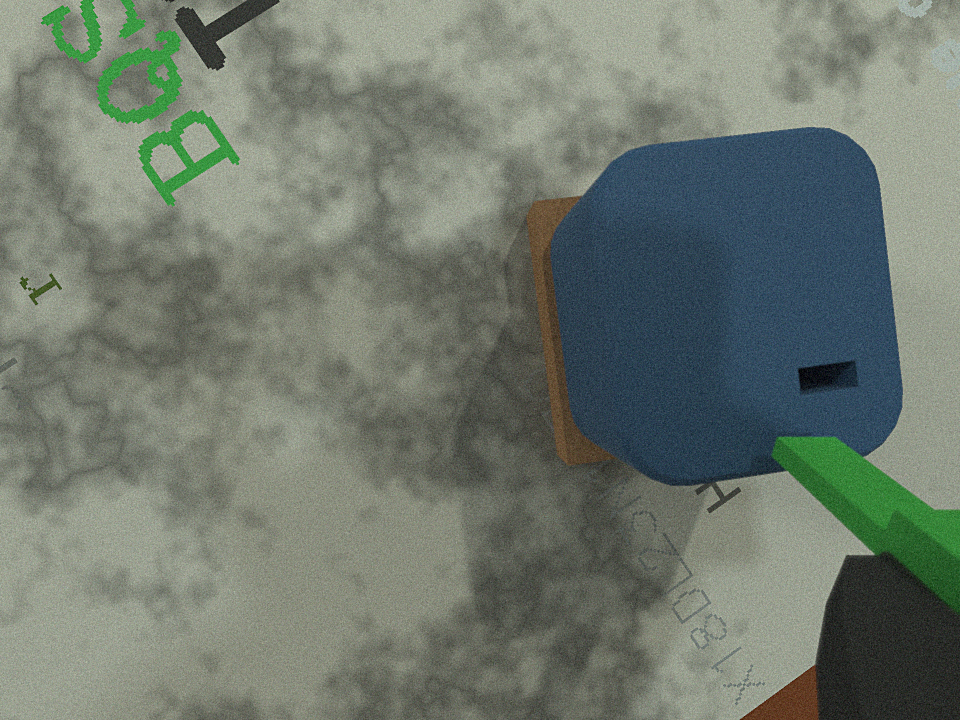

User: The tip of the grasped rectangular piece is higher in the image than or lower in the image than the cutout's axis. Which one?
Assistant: lower
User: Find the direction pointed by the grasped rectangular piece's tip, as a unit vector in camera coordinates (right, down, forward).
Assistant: [0.00, -0.38, 0.92]
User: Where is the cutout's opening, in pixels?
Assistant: [828, 377]
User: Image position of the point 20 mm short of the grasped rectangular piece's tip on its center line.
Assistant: [928, 551]
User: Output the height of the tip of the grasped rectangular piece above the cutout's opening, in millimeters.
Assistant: 2 mm
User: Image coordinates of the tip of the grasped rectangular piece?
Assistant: [802, 445]
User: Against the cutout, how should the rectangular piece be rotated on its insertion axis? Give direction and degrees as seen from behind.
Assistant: Anticlockwise 7°
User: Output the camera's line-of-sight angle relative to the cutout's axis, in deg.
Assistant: 42°
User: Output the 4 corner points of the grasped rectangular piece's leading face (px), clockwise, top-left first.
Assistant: [776, 436], [834, 436], [827, 455], [770, 455]
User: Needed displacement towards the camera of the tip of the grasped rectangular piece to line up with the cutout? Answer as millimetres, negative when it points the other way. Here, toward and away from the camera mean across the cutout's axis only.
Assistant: -4
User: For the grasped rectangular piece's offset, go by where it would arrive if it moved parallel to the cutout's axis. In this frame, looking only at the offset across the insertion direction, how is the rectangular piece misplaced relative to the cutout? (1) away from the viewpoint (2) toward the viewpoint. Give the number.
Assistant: 2
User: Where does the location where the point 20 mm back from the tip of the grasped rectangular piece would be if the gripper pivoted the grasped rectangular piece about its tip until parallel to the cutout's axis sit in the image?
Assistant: [954, 485]
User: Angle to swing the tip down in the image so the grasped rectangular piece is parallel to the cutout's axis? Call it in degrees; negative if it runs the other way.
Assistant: +22
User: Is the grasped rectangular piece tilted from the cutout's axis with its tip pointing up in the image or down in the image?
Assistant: up
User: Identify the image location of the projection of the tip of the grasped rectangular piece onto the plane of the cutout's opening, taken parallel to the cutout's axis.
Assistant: [789, 442]
